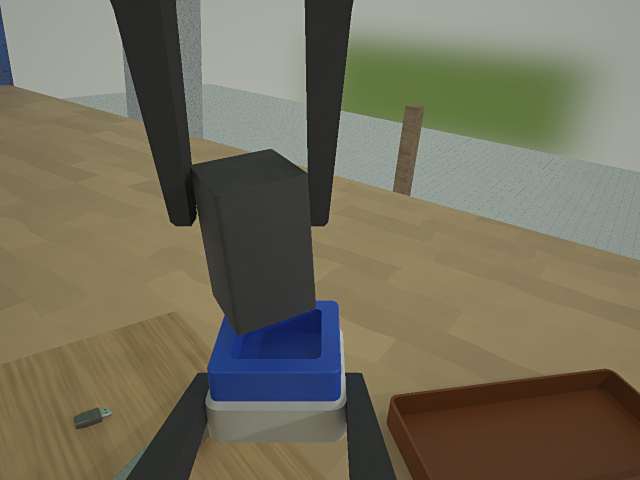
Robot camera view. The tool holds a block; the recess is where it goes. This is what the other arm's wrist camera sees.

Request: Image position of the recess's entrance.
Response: (279, 332)
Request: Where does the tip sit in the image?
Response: (263, 300)
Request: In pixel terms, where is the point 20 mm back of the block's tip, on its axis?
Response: (255, 238)
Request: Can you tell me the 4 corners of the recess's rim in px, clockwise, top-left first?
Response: (243, 308), (321, 308), (321, 359), (229, 359)
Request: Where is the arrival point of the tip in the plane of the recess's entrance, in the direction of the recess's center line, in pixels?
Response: (264, 325)
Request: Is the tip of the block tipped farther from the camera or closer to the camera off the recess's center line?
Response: farther
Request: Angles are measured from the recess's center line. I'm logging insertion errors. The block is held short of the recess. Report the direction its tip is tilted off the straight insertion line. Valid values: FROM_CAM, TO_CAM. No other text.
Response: FROM_CAM
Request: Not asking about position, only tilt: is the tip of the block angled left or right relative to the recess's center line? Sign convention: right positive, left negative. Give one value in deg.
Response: 3.0
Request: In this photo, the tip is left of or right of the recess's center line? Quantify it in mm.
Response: 4.0 mm left
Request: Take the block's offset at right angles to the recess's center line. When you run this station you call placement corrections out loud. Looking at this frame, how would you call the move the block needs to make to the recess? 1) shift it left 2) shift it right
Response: 2
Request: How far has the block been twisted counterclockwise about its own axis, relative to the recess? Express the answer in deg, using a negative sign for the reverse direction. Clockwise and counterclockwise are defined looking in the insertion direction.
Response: 28.0
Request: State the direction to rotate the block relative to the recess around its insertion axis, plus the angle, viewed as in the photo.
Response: clockwise, 28.0°
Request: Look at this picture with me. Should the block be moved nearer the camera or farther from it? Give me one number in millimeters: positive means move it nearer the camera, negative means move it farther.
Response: +3.6 mm
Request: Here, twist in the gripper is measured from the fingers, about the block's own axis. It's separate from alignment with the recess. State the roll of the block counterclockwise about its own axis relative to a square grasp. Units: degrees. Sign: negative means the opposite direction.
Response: 28.0
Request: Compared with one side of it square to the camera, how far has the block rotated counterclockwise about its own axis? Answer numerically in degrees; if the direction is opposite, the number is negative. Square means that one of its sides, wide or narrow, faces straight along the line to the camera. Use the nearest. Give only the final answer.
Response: 17.5
